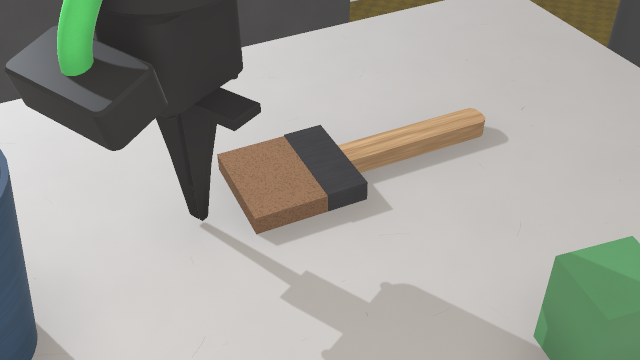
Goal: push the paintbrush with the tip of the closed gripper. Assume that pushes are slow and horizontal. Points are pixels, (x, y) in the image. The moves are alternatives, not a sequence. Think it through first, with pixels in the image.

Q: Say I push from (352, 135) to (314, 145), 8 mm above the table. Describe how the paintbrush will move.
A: Center of mass: (333, 163)
Looking along the push, its line passes 20 mm right of the center of mass.
Pushing on the right turns it counterclockwise.
Answer: It slides, and turns counterclockwise by about 10° (seen from above).

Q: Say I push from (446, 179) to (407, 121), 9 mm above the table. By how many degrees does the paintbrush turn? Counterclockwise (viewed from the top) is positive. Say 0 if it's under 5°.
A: Center of mass: (333, 163)
Looking along the push, its line passes 60 mm right of the center of mass.
Pushing on the right turns it counterclockwise.
Answer: 18

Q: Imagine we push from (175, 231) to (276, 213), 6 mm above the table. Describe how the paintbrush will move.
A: Center of mass: (333, 163)
Looking along the push, its line passes 37 mm right of the center of mass.
Pushing on the right turns it counterclockwise.
Answer: It slides, and turns counterclockwise by about 10° (seen from above).

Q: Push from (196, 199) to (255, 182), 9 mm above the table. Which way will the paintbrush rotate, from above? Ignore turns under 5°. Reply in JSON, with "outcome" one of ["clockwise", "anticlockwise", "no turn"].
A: Center of mass: (333, 163)
The line of the push goes through the center of mass.
That leaves almost no lever to turn it.
Answer: {"outcome": "no turn"}

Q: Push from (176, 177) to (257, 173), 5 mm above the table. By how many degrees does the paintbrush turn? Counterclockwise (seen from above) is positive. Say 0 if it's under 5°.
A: Center of mass: (333, 163)
Looking along the push, its line passes 4 mm right of the center of mass.
That leaves almost no lever to turn it.
Answer: 0
